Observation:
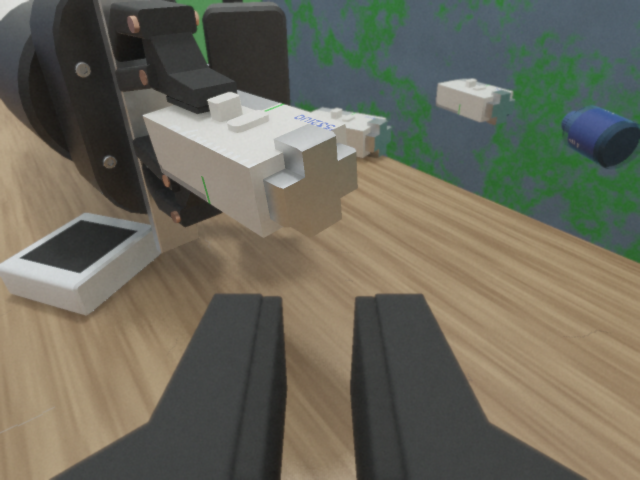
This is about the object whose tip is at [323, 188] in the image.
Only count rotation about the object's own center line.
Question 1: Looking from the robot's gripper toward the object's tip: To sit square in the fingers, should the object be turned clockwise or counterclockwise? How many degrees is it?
6 degrees counterclockwise
